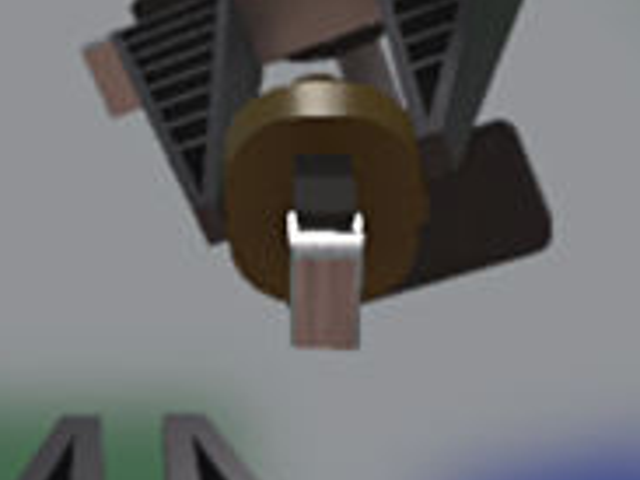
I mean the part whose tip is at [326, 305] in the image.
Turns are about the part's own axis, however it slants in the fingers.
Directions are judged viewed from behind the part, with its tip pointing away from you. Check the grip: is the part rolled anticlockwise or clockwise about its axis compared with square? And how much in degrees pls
anticlockwise, 20 deg

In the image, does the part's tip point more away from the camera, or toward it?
toward
